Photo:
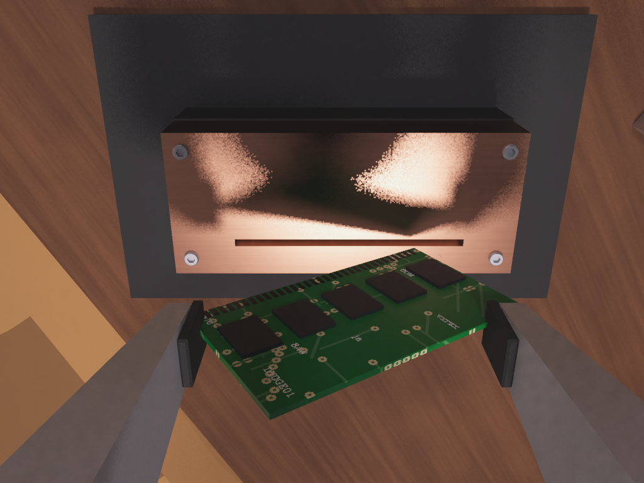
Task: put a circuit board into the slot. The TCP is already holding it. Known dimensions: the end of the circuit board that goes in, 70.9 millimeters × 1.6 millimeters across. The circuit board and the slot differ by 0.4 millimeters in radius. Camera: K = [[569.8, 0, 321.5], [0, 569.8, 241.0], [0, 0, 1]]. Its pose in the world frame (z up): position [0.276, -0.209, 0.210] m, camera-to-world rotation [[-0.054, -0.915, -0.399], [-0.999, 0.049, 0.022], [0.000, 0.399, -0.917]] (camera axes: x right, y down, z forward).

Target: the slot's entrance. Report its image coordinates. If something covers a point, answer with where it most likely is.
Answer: (349, 242)
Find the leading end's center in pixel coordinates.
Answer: (313, 280)
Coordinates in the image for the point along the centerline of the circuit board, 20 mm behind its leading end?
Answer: (358, 312)
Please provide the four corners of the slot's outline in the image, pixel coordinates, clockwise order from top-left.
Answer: (237, 239), (461, 239), (460, 246), (237, 246)
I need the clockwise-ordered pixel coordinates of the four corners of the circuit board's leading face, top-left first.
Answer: (193, 313), (410, 248), (409, 253), (194, 319)
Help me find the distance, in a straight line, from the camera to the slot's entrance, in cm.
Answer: 17.9 cm
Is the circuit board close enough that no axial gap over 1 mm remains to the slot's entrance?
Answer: no
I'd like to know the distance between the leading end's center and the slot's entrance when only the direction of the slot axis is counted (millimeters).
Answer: 27
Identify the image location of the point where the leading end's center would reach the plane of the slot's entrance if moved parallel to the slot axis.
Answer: (314, 240)
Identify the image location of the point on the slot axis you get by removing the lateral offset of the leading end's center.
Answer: (353, 282)
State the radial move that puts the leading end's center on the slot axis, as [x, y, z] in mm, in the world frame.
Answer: [-1.5, -10.7, 0.0]
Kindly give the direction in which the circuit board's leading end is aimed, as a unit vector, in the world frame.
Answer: [0.04, 0.55, -0.84]
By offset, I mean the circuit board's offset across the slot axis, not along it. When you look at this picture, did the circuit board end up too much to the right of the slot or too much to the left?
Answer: left
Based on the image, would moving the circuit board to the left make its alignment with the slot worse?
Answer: Yes
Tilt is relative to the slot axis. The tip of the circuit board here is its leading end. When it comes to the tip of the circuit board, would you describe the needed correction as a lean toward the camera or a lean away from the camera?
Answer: Away
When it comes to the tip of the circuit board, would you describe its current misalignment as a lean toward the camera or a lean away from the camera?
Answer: Toward
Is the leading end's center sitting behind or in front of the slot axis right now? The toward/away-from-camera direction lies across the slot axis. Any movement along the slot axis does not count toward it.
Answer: in front
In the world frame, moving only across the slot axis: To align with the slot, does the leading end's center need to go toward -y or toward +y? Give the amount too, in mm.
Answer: 11 mm -y
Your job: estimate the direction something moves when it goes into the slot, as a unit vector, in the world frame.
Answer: [0.00, 0.00, -1.00]
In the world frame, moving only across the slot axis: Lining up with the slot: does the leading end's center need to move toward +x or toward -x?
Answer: -x
